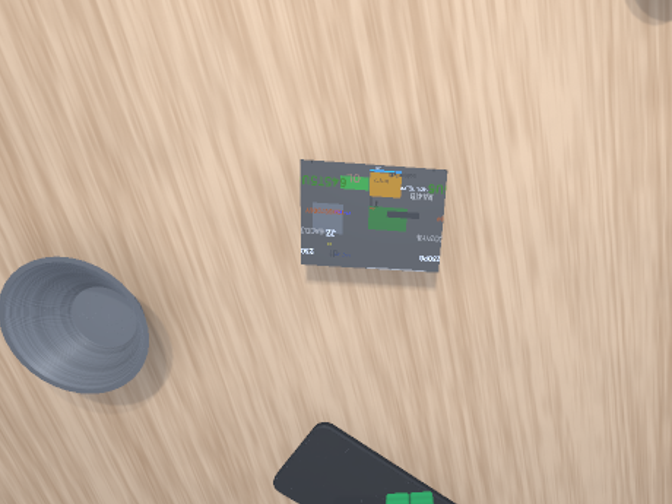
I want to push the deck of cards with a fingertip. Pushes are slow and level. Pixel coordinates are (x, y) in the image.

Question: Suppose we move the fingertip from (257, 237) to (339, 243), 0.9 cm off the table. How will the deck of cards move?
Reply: It slides, and turns counterclockwise by about 15° (seen from above).
